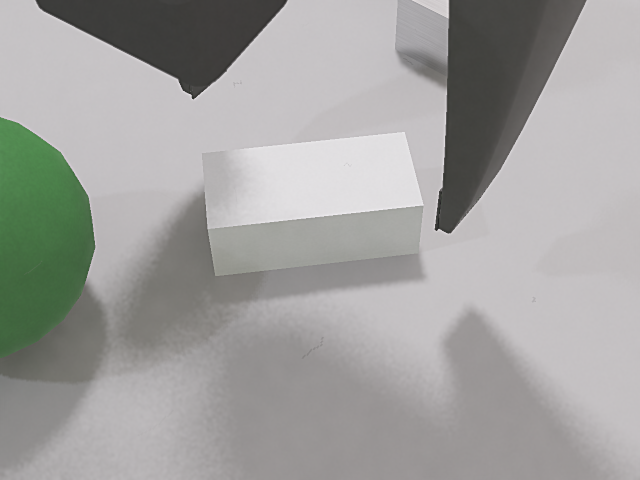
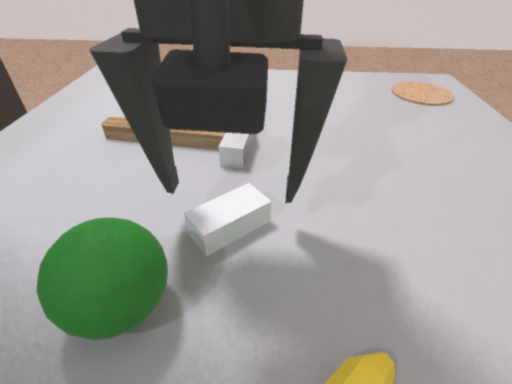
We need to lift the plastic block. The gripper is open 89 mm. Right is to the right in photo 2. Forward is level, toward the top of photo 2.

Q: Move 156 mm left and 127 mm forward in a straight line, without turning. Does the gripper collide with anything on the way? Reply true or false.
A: false
